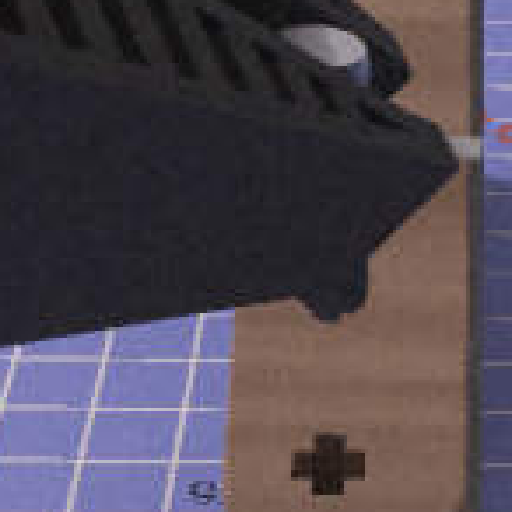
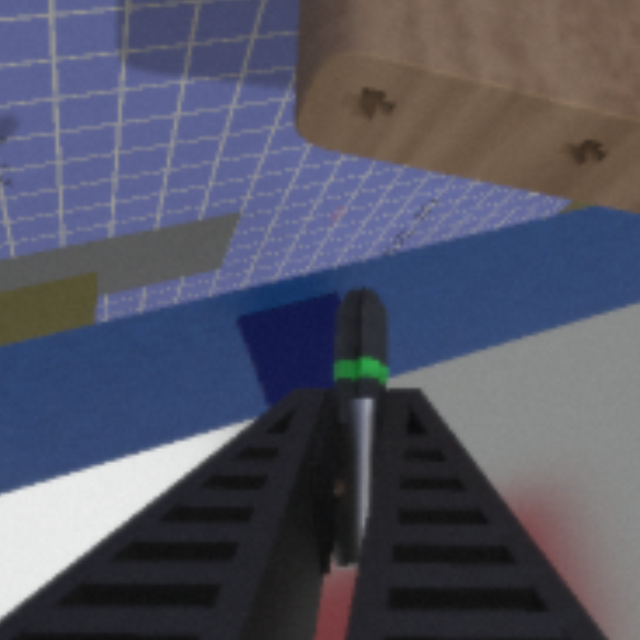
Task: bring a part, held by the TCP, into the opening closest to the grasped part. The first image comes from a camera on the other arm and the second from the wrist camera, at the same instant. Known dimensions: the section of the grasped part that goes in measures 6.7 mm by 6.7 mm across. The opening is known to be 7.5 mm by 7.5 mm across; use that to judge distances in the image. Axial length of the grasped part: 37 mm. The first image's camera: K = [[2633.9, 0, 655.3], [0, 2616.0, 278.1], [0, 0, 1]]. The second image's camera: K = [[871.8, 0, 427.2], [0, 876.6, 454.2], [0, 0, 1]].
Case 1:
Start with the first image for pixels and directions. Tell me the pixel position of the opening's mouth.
[328, 464]
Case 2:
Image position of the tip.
[332, 306]
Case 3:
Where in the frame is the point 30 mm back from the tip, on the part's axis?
[321, 103]
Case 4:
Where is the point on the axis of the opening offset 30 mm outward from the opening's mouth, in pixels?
[317, 295]
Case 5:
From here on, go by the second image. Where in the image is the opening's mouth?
[367, 104]
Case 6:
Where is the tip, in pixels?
[362, 292]
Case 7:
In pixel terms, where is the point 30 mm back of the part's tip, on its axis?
[356, 509]
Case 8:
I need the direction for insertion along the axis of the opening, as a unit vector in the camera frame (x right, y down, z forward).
[0.01, -0.98, 0.19]
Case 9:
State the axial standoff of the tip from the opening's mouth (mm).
28 mm
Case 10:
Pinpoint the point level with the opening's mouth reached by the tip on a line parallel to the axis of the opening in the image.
[367, 110]
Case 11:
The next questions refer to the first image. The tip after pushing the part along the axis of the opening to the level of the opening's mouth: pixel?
[341, 461]
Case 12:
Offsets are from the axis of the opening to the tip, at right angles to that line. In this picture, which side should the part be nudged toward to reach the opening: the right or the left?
It should be nudged toward the left.
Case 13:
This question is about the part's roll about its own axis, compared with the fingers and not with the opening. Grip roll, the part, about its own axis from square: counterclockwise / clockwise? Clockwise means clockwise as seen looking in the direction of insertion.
clockwise
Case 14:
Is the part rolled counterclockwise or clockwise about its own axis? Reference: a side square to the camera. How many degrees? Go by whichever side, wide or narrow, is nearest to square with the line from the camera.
clockwise, 10.9°
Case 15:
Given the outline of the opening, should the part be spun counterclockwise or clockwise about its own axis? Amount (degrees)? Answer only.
counterclockwise, 6.1°
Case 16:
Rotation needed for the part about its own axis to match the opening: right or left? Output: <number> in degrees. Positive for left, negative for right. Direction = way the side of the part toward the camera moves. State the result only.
-6.1
